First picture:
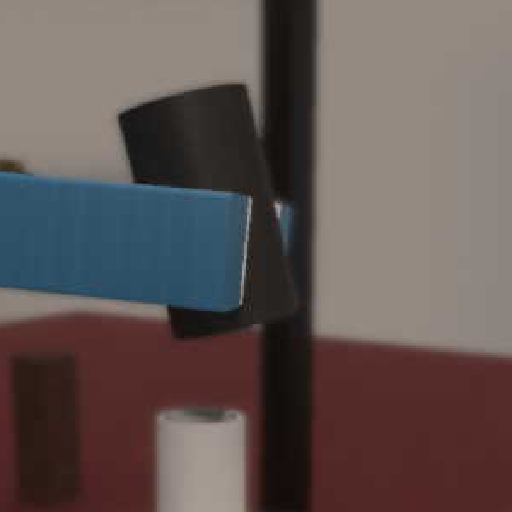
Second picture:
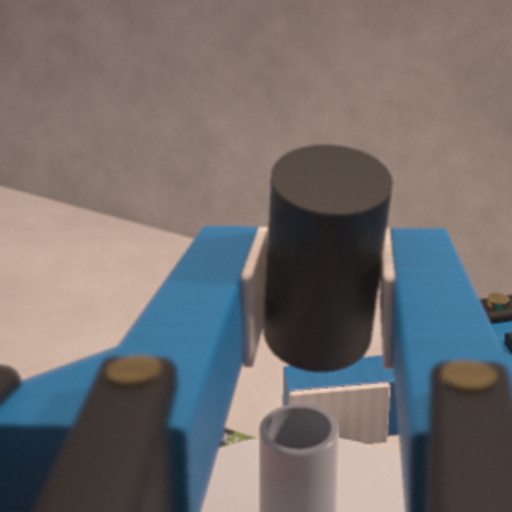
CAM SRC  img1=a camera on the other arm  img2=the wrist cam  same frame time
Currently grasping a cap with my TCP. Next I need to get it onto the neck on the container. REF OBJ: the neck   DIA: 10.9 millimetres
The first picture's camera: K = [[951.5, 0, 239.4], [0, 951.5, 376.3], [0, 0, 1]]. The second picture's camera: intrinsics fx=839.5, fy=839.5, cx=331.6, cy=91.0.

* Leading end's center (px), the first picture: [236, 323]
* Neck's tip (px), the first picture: [200, 415]
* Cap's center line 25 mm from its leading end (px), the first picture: [184, 109]
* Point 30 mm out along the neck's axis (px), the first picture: [199, 165]
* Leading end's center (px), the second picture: [317, 332]
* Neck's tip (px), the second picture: [298, 427]
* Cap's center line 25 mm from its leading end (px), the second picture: [331, 183]
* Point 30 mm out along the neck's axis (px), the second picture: [301, 224]
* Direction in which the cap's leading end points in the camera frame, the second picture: [-0.08, 0.88, 0.47]
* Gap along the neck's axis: 11.7 mm
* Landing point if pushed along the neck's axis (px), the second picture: [316, 405]
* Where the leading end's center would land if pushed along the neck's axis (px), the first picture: [236, 421]

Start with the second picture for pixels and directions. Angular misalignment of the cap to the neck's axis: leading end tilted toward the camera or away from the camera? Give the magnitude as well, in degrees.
Away, 13°

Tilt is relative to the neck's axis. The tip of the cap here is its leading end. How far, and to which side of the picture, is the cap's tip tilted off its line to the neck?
3° to the left

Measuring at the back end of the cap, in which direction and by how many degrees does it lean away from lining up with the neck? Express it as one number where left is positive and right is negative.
-3°

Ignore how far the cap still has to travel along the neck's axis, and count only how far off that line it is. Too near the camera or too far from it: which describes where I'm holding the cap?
Too far from it.

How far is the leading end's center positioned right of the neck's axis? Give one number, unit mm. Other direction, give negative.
2.4

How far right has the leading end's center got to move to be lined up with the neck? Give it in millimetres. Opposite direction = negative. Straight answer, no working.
-2.4

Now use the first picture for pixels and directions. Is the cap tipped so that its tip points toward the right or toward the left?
Its tip points toward the right.

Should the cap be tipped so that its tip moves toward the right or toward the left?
Its tip should move toward the left.
